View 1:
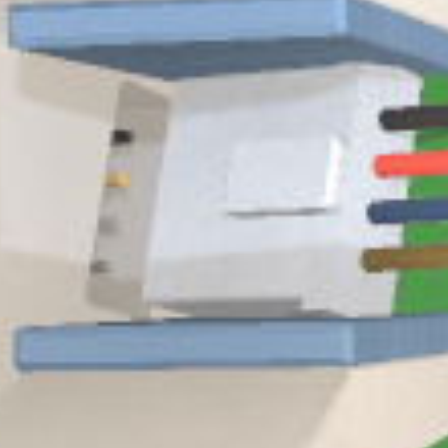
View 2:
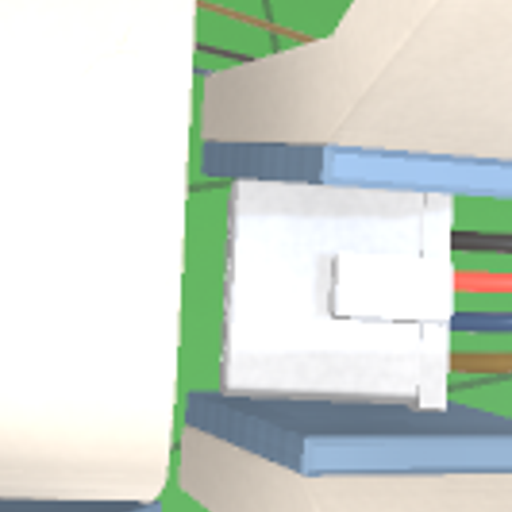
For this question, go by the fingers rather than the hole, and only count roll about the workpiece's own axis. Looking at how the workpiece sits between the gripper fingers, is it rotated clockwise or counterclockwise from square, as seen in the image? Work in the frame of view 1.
Clockwise
